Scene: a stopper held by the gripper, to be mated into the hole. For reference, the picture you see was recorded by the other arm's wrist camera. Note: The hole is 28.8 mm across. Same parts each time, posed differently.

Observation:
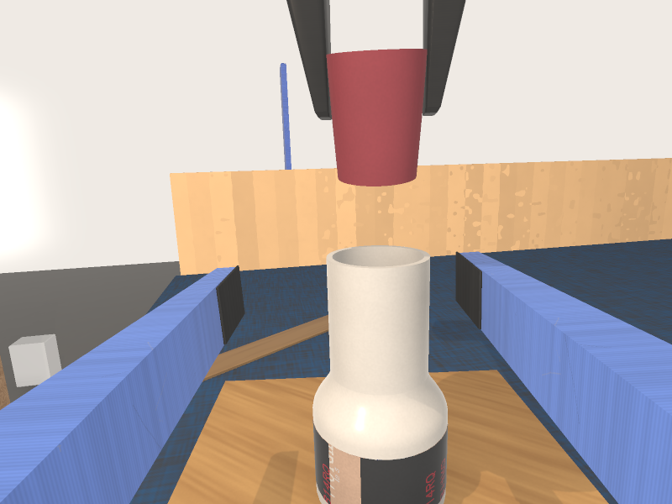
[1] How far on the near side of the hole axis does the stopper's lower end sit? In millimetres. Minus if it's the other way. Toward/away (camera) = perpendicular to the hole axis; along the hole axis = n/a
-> -14.2
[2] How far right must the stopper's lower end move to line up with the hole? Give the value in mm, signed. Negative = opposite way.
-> 0.0
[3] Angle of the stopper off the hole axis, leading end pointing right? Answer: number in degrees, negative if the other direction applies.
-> 0
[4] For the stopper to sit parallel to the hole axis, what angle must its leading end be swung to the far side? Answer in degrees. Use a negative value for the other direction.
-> -12

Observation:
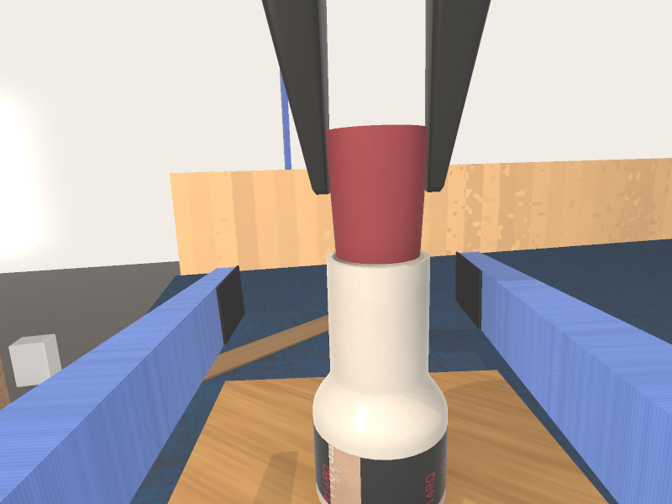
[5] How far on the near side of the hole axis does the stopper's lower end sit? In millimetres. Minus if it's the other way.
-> 0.0
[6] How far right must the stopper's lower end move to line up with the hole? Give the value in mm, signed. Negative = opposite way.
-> 0.0
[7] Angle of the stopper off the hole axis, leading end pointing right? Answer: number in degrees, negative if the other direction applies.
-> 0
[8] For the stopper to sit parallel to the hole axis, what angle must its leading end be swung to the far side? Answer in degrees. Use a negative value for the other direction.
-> 0

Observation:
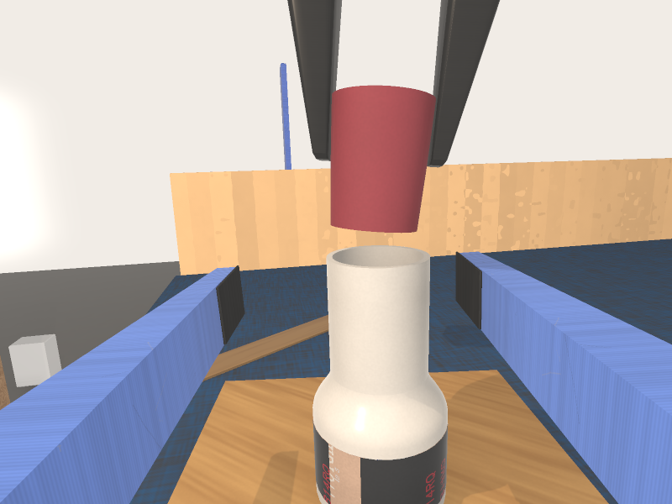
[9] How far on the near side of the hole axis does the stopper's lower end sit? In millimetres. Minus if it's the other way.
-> 2.3
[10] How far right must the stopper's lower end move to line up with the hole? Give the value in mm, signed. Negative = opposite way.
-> 1.2
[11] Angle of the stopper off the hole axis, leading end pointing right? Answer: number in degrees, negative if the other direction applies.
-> -5
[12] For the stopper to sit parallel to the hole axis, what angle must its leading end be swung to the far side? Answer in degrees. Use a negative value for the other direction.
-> 3

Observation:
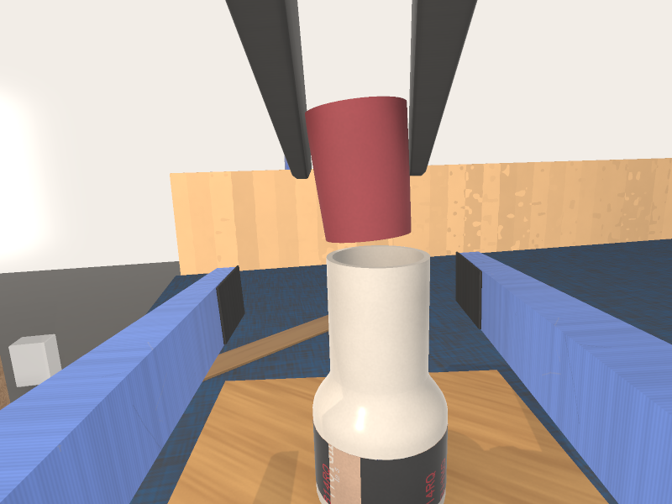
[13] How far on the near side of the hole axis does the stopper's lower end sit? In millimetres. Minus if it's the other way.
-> 1.7
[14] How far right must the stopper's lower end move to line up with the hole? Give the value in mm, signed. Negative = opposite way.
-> 2.9
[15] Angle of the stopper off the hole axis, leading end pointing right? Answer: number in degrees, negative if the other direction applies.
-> 5
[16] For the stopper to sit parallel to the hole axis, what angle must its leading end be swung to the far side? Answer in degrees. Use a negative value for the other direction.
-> 3

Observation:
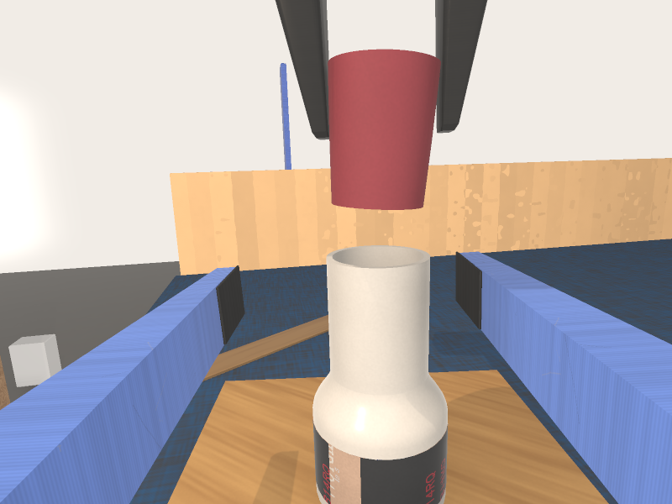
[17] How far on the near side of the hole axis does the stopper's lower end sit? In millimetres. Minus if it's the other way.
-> 7.4
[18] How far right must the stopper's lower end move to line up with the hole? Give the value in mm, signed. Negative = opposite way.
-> 0.1
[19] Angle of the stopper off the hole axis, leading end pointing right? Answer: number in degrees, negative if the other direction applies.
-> -3
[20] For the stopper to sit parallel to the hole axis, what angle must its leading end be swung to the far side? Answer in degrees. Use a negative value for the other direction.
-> 0

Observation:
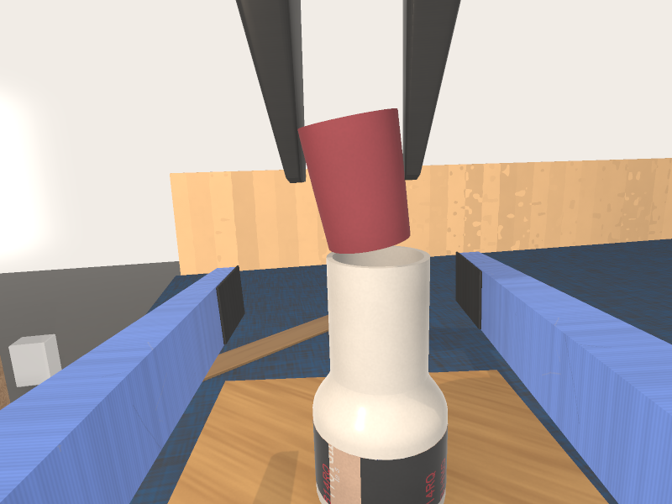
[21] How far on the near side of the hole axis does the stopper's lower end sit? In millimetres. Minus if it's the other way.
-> -2.5
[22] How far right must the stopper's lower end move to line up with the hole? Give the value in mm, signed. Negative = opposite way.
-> 2.6
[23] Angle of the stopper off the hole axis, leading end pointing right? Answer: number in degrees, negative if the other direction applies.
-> 9
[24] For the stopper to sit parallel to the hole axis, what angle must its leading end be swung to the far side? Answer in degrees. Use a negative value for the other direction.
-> -3

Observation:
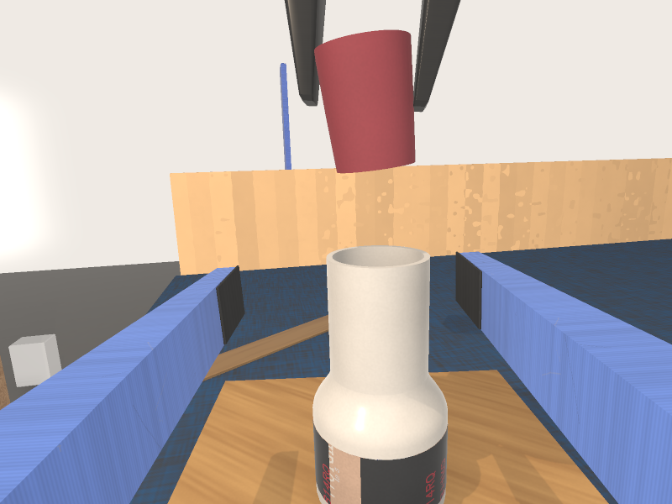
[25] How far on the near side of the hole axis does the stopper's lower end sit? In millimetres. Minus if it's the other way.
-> -13.6
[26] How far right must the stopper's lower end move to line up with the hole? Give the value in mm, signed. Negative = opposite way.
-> 0.4
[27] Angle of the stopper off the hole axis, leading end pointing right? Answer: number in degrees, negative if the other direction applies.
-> 6
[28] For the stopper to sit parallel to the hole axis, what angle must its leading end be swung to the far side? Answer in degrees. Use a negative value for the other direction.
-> -4

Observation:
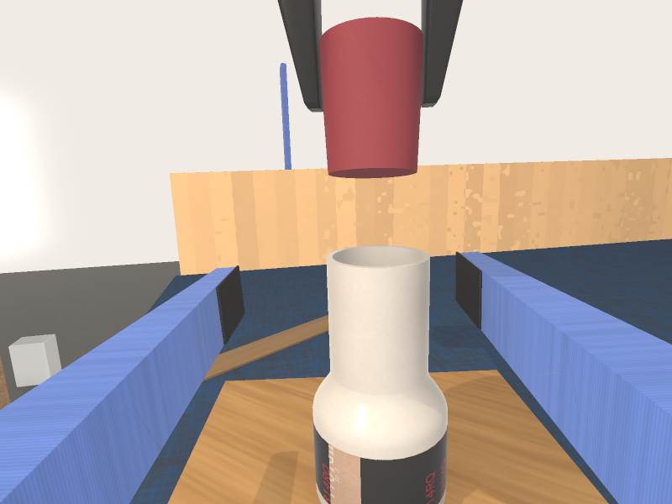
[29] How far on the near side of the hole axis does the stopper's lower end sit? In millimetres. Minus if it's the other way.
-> 2.0
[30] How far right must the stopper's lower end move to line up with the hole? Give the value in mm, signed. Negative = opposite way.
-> 1.4
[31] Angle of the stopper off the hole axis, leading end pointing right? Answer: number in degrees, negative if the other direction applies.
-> 0
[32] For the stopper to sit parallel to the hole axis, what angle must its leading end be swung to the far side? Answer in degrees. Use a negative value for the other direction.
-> 8
